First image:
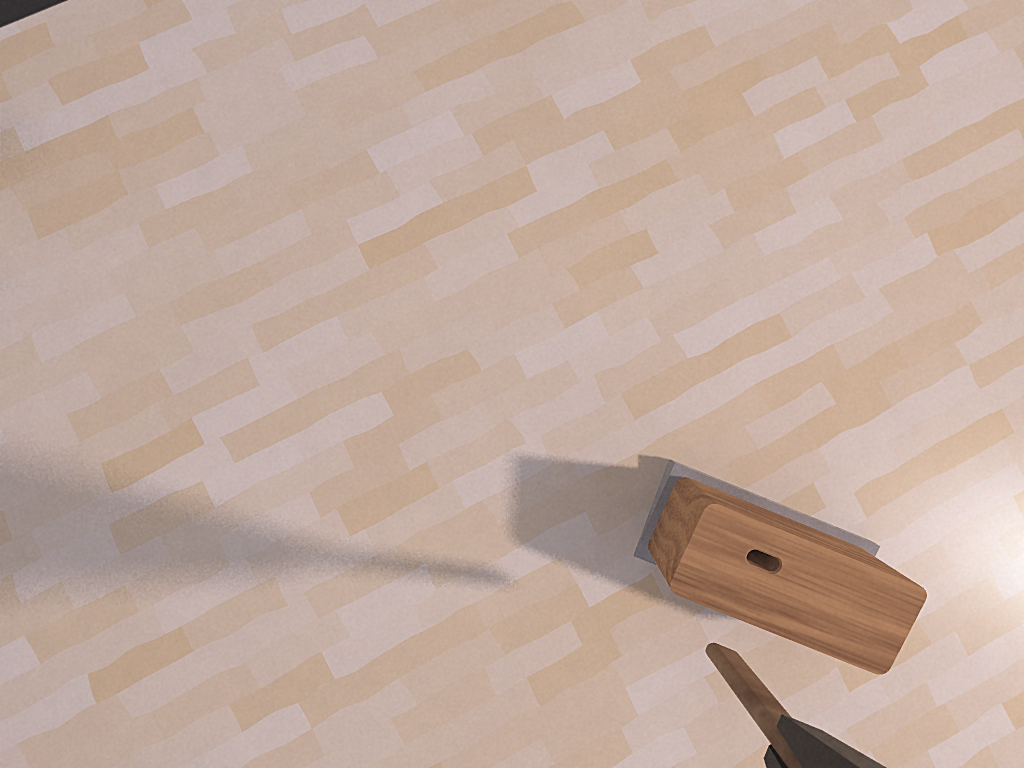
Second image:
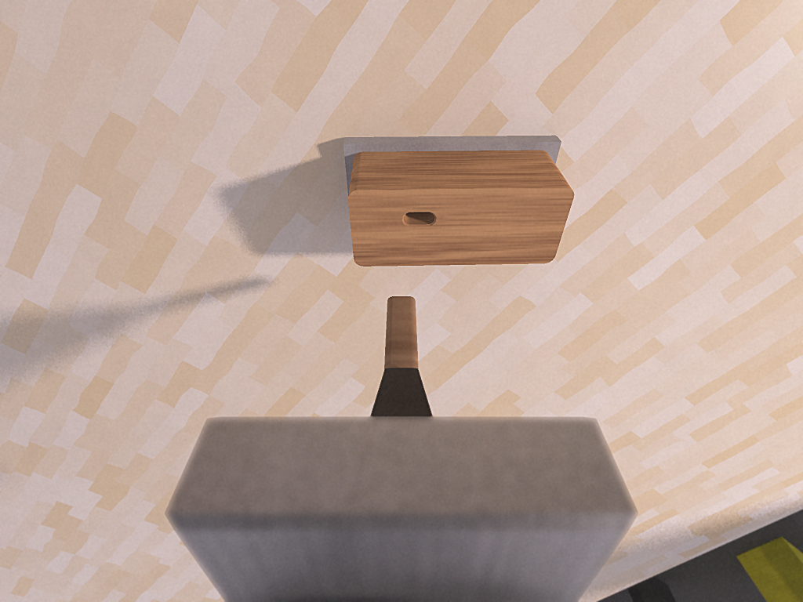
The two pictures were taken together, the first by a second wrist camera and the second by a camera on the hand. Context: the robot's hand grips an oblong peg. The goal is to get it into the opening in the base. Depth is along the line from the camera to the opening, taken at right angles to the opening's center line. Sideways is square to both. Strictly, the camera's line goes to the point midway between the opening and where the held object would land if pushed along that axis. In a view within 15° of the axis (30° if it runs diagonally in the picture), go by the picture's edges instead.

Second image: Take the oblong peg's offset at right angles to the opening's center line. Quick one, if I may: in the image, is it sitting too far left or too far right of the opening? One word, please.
left
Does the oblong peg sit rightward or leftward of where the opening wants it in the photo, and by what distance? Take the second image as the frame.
Leftward, 7 mm
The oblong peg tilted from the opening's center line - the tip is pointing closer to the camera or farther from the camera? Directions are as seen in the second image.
Farther
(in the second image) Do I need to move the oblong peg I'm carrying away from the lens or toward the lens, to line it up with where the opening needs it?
I need to move it toward the lens.
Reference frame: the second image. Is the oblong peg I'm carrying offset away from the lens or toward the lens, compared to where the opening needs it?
It's offset away from the lens.
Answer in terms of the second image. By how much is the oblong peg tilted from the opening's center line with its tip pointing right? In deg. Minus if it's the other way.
1
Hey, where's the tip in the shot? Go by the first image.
(722,653)
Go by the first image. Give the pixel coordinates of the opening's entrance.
(763,561)
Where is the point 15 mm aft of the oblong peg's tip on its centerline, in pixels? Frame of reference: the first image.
(747,686)
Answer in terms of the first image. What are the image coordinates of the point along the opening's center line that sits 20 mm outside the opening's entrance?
(802,597)
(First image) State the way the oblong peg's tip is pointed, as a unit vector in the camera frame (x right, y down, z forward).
[0.00, 0.00, 1.00]
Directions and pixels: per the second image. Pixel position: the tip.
(401,300)
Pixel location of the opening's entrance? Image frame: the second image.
(419,219)
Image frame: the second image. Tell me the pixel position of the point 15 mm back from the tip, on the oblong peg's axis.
(401,330)
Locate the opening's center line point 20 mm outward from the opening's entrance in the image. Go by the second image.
(423,258)
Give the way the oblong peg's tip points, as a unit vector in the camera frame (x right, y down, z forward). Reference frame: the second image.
[0.00, -0.60, 0.80]
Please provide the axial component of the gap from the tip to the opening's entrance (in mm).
10
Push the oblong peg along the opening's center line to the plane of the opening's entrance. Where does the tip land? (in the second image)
(400,280)
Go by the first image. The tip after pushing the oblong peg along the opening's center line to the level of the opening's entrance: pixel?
(708,631)
